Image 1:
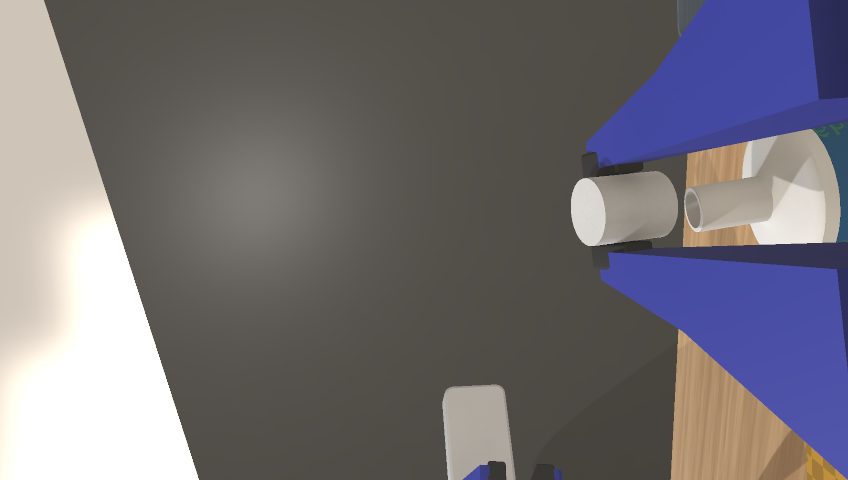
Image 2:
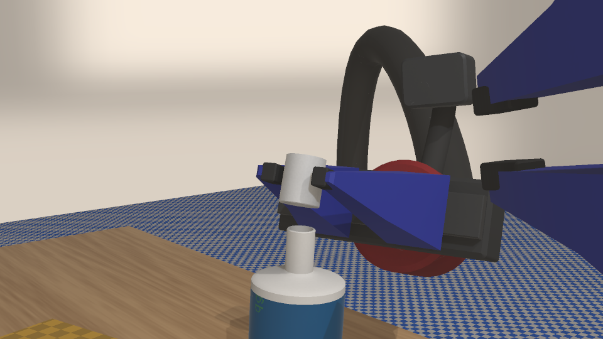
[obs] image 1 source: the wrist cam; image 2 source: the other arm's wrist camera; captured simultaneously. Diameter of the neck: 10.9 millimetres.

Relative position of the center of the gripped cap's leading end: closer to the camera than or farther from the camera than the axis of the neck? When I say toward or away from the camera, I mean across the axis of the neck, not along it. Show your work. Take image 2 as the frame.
Image 2: leading end at (298, 204), neck at (301, 228)
Image 1: leading end at (657, 204), neck at (692, 209)
Let g be the gap along the axis, d the offset away from image 2's camera, and s the offset to the right in image 2
s ≈ -1.4 mm
In image 2 it looks 9.0 mm out along the axis: 0.97 g + 0.25 d = 9.0
In image 1 it looks 7.3 mm out along the axis: 0.94 g - 0.3 d - 0.15 s = 7.3
Solving: g = 8.5 mm, d = 3.0 mm
So: Farther
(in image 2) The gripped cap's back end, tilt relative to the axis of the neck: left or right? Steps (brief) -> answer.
Leading end at (298, 204)
10 mm back along its center line: (303, 179)
If it were straight, that would be at (300, 179)
The difference has a component of 2.7 px right
At about 2.62 px/mm, that's 2.7 / 2.62 = 1.0 mm
Its back end leans asin(1.0 / 10) = 6° that way, so its leading end points left
So: Right
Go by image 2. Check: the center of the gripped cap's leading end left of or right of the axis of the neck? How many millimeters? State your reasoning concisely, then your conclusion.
Leading end at (298, 204), neck at (301, 228)
Gap along the axis ≈ 8.5 mm
Pushed straight on, it lands at (297, 226)
Its miss has a component of 3.7 px left
Scale that way ≈ 2.62 px/mm
Offset = 3.7 / 2.62 = 1.4 mm
So: 1.4 mm left
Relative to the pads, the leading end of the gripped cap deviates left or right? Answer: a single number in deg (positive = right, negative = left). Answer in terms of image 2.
0
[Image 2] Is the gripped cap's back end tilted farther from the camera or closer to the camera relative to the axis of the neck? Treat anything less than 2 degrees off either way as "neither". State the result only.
Farther
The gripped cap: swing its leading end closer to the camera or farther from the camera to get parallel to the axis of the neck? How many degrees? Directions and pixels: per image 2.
17 degrees farther
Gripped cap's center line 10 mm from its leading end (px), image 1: (620, 208)
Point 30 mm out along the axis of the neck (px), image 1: (567, 230)
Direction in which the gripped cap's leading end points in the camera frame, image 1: [0.96, -0.11, 0.24]
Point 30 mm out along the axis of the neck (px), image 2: (305, 150)
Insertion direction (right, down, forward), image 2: [-0.05, 0.99, 0.16]
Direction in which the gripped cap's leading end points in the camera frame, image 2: [-0.16, 0.98, -0.13]
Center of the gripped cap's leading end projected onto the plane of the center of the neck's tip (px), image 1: (694, 198)
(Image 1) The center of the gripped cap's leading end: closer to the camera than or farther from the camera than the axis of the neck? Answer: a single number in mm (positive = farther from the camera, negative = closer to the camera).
-2.1
